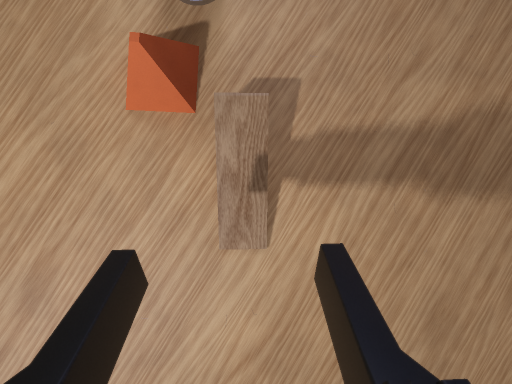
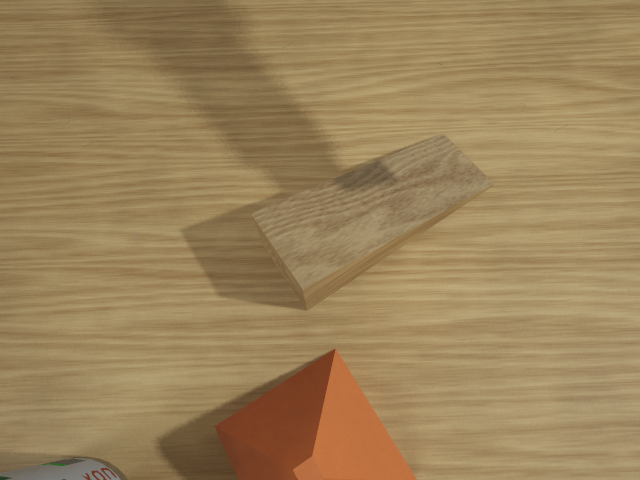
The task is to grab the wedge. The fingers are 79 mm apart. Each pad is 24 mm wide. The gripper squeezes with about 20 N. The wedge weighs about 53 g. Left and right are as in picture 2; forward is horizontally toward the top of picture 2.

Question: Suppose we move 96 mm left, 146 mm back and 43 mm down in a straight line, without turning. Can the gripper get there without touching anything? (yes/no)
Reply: yes
